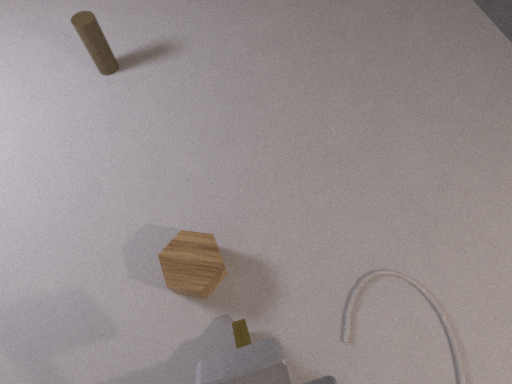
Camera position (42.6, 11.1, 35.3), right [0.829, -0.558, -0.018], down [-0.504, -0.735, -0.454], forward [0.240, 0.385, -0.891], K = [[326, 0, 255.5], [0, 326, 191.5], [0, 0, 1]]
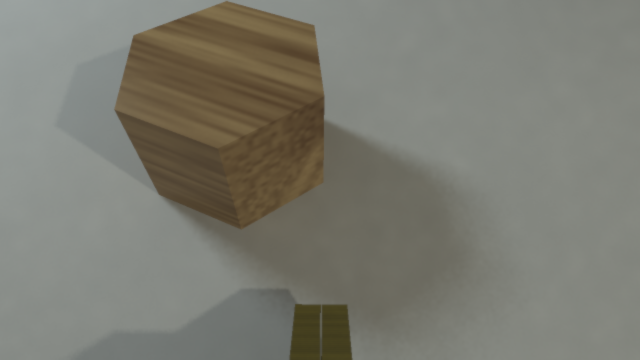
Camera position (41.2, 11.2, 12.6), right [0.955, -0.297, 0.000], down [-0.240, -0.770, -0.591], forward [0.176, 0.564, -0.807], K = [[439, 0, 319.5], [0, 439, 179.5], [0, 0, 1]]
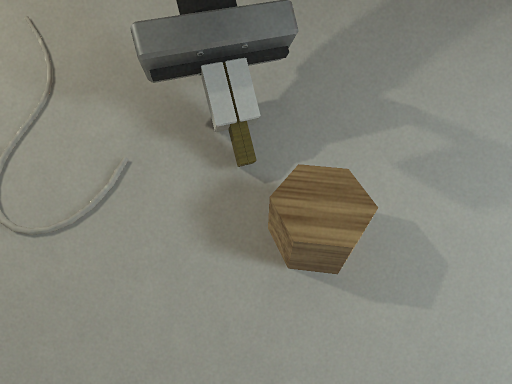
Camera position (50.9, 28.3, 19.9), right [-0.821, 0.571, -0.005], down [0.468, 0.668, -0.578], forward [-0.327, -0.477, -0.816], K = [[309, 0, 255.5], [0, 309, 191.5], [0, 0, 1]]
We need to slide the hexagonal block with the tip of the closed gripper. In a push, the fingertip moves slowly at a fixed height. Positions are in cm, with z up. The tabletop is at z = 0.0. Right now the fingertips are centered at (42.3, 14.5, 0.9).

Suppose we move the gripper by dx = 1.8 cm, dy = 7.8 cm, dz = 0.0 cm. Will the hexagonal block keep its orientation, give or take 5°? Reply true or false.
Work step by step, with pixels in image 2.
The push goes from (321, 335) to (303, 115).
In image 2, it goes mostly up.
The center of mass is at (233, 113). Projected to the push's height, it's at (239, 136).
The push's line passes right of the center of mass.
Pushing up, right of the center of mass, turns it counterclockwise.
Answer: false

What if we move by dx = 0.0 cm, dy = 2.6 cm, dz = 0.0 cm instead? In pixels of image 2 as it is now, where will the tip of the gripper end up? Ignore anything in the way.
(295, 251)

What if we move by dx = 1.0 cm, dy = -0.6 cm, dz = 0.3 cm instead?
(366, 341)

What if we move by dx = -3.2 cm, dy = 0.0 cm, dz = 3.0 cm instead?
(163, 337)
